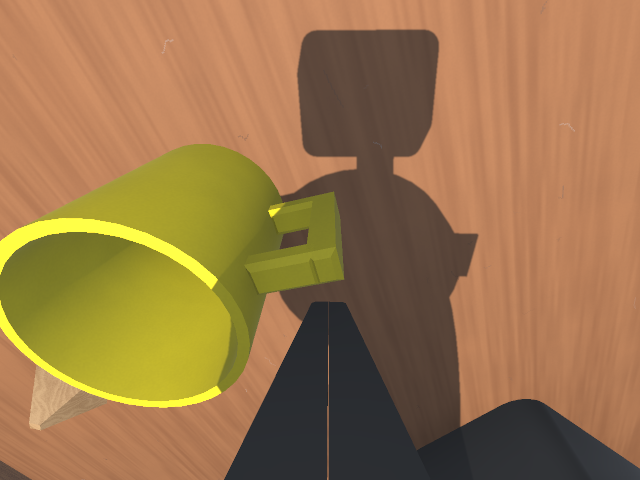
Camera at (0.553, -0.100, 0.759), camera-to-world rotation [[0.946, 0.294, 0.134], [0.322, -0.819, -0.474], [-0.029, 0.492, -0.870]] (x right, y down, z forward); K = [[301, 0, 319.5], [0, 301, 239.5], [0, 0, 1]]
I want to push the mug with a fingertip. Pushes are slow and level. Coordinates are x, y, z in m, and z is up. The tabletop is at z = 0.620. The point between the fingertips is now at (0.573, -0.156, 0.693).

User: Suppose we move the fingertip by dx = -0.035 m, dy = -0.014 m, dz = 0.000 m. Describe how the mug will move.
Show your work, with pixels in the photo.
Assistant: The push goes from (328, 306) to (201, 309).
In the photo, it goes mostly left.
The center of mass is at (202, 247). Projected to the push's height, it's at (153, 313).
The push's line passes through the center of mass.
Pushing left, through the center of mass, slides it with almost no turn.
Answer: It slides along with almost no turn.
